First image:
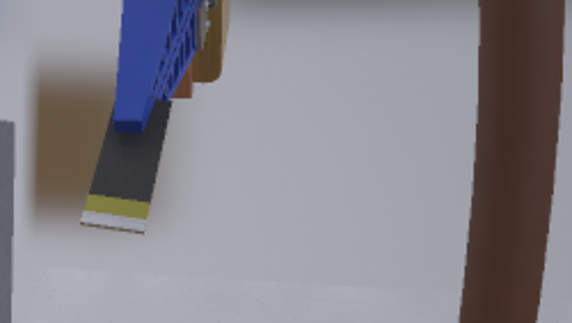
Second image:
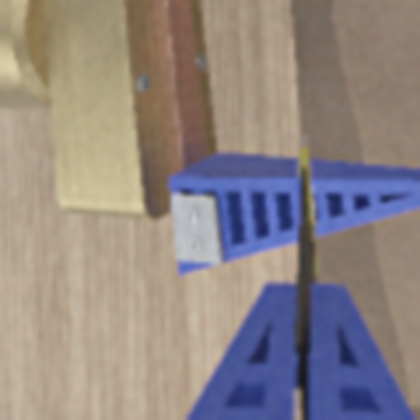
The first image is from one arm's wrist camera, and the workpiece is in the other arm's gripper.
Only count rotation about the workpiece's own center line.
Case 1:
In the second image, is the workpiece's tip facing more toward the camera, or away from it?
away
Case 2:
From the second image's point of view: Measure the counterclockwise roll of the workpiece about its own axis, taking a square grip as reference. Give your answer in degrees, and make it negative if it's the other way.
+7
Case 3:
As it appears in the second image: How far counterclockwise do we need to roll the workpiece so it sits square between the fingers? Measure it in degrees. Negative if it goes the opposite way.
-7
